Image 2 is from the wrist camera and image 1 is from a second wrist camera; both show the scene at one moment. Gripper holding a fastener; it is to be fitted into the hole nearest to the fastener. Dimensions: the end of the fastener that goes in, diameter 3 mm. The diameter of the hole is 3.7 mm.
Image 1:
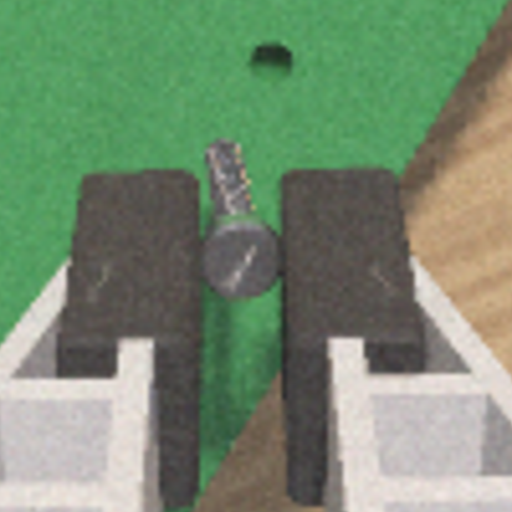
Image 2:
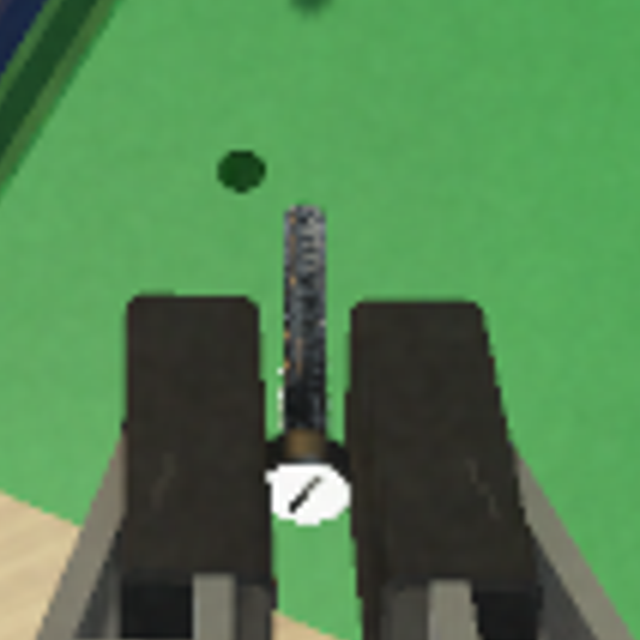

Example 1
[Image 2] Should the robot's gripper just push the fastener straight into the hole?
Not yet. Swing the fastener's rear end 4° right and 7° to the near side, pivoting on its tip. Shift the fastener 4.3 mm left and 3.2 mm to the far side. Then slide it straight in.
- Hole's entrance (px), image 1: [271, 63]
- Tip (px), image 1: [224, 155]
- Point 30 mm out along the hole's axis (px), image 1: [281, 241]
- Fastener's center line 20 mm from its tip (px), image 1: [239, 251]
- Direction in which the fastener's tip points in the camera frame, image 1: [-0.05, -0.41, 0.91]
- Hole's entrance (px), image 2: [241, 171]
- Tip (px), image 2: [304, 216]
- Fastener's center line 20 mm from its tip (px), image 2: [305, 461]
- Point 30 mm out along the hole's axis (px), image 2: [258, 477]
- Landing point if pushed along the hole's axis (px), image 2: [296, 131]
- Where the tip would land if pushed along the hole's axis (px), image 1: [224, 102]
